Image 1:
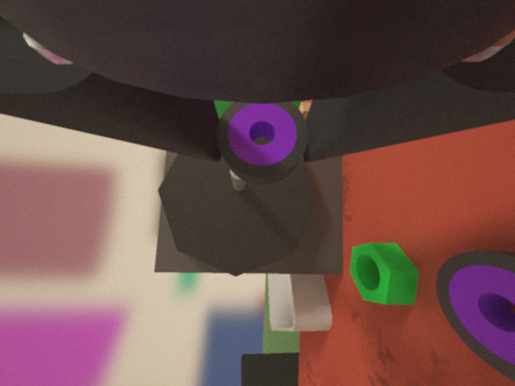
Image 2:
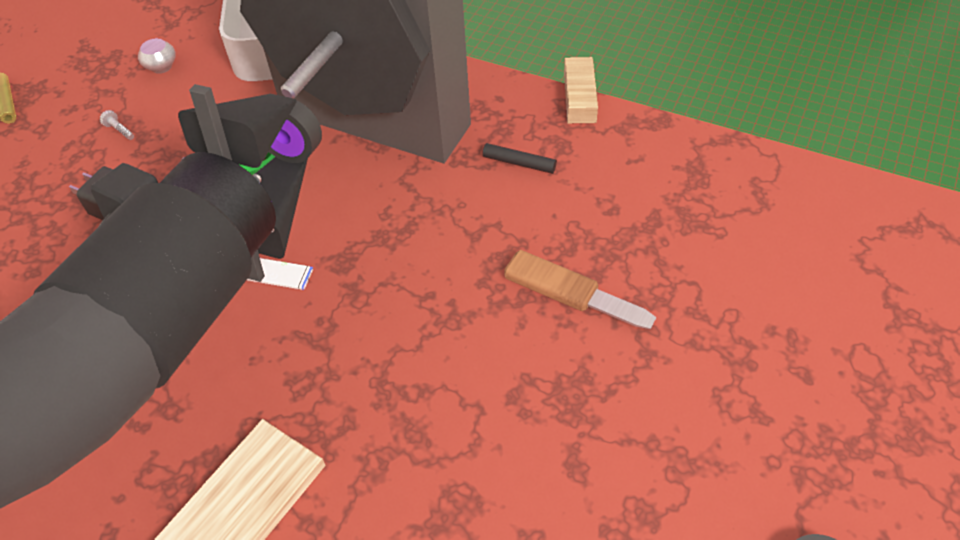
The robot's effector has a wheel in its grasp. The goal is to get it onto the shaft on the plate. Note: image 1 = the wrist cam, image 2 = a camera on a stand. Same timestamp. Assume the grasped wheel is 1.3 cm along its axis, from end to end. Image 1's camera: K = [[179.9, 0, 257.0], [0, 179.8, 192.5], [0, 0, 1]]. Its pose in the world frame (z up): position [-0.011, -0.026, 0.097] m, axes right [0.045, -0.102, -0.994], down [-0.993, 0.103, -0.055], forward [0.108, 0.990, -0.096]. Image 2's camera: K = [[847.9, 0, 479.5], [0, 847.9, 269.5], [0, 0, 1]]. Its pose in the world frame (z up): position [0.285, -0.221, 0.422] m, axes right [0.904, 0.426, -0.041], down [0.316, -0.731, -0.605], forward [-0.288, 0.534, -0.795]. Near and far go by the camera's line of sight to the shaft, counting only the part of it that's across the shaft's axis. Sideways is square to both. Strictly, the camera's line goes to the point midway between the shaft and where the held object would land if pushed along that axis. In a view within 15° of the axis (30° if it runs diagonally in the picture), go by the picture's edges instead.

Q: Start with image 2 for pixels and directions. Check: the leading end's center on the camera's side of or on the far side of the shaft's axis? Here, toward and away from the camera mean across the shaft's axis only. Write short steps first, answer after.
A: Image 2: leading end at (293, 123), shaft at (286, 93)
Image 1: leading end at (262, 147), shaft at (239, 170)
Let g be the gap along the axis, d the offset away from image 2's camera, and s the offset to the right in image 2
s ≈ 13.7 mm
In image 2 it looks 10.1 mm out along the axis: 0.83 g + 0.56 d - 0.01 s = 10.1
In image 1 it looks 11.0 mm out along the axis: 0.23 g - 0.66 d + 0.72 s = 11.0
Solving: g = 10.9 mm, d = 2.1 mm
Final answer: Far side

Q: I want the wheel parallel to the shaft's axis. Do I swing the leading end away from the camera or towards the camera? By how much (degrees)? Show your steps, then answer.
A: Leading end at (293, 123)
10 mm back along its center line: (285, 133)
If it were straight, that would be at (284, 134)
The difference has a component of 1.4 px towards the camera
At about 0.93 px/mm, that's 1.4 / 0.93 = 1.5 mm
Its rear end leans asin(1.5 / 10) = 9° that way, so its leading end points away from the camera
Final answer: Towards, 9 degrees

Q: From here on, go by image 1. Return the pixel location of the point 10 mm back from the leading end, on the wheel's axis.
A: (262, 136)

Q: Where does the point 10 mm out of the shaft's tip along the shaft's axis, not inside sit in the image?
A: (239, 165)

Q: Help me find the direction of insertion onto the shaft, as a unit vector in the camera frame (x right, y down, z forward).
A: [-0.10, 0.10, 0.99]

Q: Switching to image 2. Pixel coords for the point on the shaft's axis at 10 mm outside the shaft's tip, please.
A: (277, 104)

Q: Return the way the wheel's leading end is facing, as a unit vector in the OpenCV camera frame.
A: [0.35, -0.67, 0.65]

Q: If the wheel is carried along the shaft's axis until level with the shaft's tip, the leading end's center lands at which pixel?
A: (304, 111)

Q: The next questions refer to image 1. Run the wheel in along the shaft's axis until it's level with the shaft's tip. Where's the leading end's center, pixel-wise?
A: (259, 154)

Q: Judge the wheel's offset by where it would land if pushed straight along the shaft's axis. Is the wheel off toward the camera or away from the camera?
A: away from the camera

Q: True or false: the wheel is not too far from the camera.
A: False
